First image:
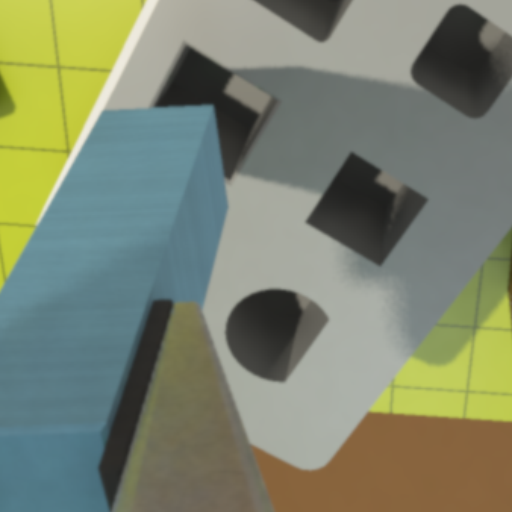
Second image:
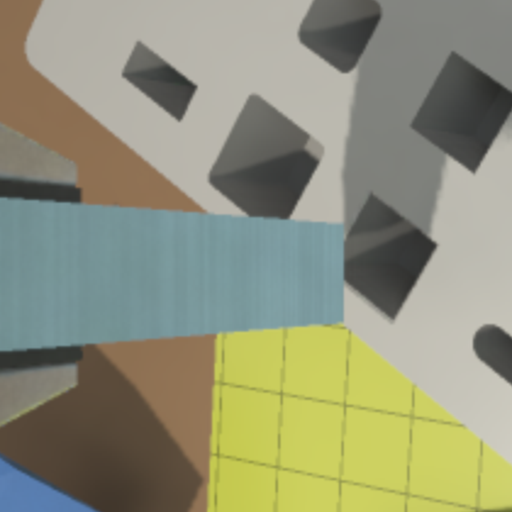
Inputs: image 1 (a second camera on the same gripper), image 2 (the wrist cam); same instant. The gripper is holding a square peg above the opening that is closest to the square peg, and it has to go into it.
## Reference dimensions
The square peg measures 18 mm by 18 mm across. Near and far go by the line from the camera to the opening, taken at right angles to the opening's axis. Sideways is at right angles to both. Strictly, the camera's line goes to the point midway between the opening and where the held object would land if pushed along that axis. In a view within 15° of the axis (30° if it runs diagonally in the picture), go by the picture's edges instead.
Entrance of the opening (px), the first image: (208, 116)
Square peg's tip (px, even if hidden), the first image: (167, 158)
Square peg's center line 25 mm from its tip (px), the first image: (140, 228)
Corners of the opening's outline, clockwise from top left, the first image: (185, 45), (277, 101), (229, 182), (140, 129)
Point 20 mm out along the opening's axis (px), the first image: (187, 156)
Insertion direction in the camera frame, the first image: [0.03, -0.56, 0.83]
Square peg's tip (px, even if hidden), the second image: (303, 273)
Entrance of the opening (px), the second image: (380, 256)
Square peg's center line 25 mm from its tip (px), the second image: (214, 273)
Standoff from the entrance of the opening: 24.1 mm
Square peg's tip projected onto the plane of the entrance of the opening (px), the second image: (374, 267)
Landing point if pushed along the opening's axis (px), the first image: (195, 108)

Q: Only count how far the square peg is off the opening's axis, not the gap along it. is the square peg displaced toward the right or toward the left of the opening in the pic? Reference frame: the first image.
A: toward the left

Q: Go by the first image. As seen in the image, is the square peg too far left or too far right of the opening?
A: Too far left

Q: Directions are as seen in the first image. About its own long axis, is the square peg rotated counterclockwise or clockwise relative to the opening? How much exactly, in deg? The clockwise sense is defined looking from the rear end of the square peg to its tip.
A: 35° counterclockwise

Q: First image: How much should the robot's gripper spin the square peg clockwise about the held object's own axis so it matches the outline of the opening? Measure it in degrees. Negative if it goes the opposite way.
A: 35

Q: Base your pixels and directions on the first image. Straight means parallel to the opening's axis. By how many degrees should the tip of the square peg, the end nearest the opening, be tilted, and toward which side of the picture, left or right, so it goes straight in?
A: 3° to the right

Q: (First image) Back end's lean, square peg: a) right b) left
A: a

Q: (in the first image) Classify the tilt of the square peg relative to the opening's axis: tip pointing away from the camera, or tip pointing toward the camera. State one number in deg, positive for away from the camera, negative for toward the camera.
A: 0

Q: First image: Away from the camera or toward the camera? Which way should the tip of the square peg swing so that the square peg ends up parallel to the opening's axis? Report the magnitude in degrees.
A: 0°

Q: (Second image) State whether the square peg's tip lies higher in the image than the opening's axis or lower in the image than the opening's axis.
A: Lower
